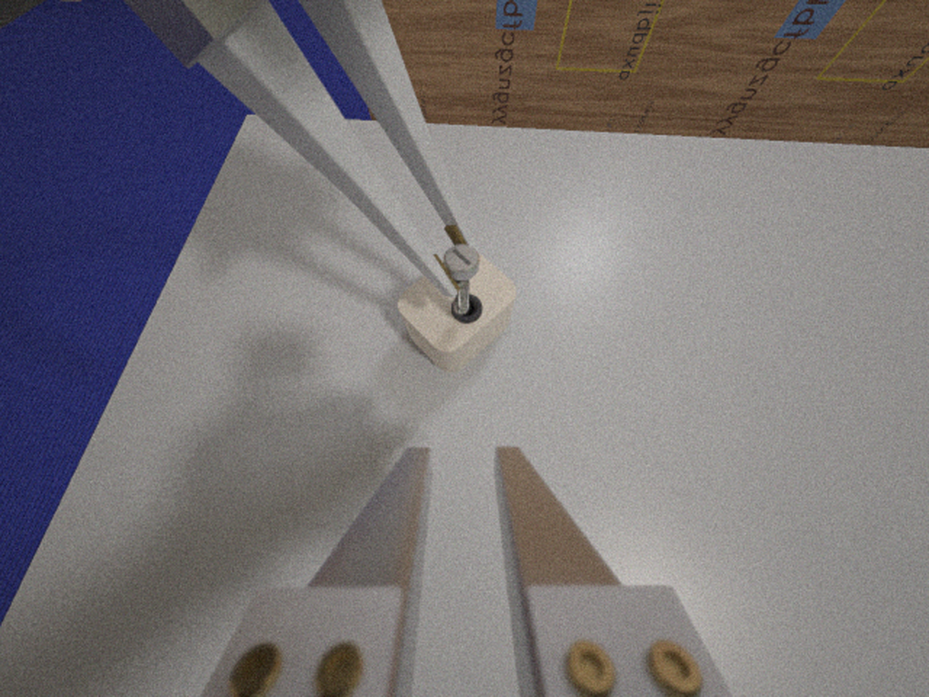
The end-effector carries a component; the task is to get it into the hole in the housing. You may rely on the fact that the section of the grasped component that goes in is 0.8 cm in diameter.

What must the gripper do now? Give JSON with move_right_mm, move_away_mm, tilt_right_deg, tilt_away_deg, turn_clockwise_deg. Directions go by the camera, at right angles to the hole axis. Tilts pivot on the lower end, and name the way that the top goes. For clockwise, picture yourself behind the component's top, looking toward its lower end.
{"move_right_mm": 3.1, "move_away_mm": 4.5, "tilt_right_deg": -2, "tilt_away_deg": -4, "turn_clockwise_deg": 0}

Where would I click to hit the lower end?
[460, 308]

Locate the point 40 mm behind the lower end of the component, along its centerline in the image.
[461, 257]

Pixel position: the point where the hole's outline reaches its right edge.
[474, 306]

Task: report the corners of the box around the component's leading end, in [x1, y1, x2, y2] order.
[453, 301, 468, 314]

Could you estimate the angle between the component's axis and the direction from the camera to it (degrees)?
31.8 degrees

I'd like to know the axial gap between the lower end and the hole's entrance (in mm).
7 mm

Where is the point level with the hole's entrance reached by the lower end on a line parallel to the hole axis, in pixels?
[461, 314]
